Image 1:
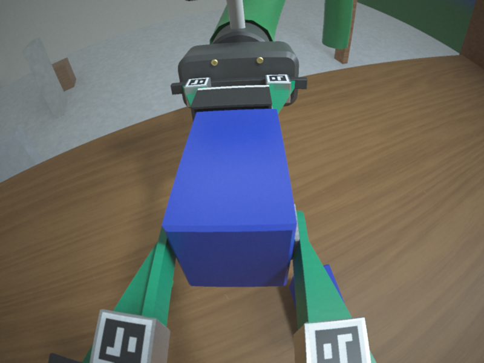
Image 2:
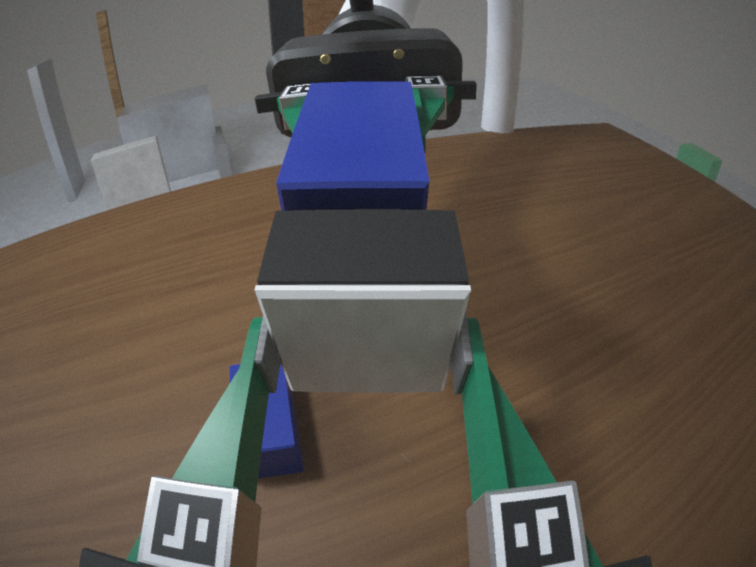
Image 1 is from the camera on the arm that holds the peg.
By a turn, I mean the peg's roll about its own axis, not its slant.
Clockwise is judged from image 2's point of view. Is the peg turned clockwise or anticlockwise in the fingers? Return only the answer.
Clockwise
